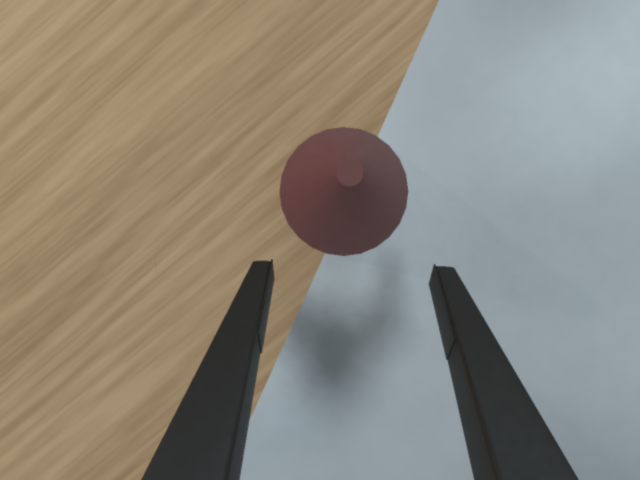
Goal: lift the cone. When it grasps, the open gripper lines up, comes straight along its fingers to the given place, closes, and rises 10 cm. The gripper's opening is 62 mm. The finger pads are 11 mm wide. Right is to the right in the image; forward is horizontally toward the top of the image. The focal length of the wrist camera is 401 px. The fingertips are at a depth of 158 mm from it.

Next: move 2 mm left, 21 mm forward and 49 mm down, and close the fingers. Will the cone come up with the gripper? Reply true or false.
false

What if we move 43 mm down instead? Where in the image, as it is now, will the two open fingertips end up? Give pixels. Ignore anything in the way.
(285, 262) and (409, 266)
